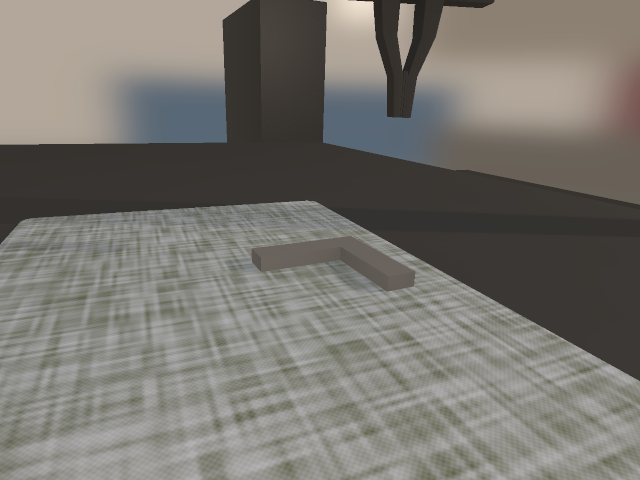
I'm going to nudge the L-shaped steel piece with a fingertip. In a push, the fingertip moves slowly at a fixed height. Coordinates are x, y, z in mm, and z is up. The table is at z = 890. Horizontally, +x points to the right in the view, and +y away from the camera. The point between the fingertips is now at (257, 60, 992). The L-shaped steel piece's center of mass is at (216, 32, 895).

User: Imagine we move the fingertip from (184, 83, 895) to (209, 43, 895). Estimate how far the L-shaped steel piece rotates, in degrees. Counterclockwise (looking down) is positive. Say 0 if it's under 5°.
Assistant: 0
